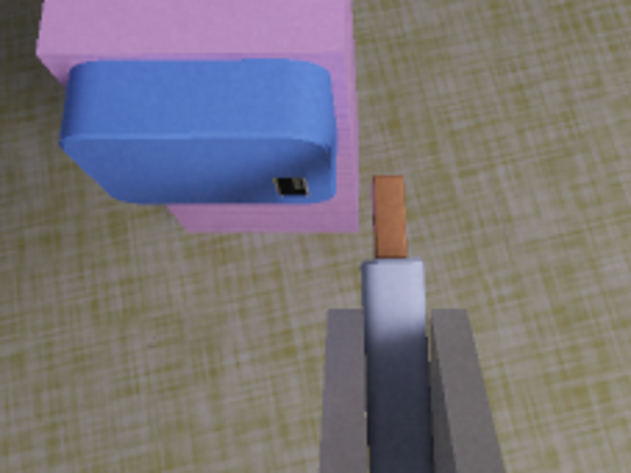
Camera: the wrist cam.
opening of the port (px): [291, 187]
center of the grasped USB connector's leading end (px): [386, 179]
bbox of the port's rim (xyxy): [275, 178, 307, 195]
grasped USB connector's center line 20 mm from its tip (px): [393, 315]
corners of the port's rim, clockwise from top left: [275, 178], [302, 178], [307, 195], [281, 195]
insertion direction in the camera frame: [0.00, -0.91, 0.41]
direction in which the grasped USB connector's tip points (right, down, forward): [-0.04, -0.97, 0.26]
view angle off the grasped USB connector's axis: 84°
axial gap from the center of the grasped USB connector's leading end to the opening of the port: 6.9 mm
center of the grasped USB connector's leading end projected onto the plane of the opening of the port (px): [385, 136]
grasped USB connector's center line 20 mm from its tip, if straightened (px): [388, 314]
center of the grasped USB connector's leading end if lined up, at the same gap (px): [290, 223]

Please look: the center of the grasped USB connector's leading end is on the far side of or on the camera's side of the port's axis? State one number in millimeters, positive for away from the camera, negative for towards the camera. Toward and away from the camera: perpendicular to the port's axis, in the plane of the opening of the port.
-30.9

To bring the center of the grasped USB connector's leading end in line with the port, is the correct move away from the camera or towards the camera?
away

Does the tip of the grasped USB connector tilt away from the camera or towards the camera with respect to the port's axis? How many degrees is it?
9° towards

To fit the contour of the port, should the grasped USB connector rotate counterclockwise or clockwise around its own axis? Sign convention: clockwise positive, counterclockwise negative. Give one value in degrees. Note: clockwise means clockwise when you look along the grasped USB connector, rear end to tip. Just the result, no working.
-1

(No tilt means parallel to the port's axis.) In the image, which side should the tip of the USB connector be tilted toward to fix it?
Right

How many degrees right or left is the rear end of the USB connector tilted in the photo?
2° right.
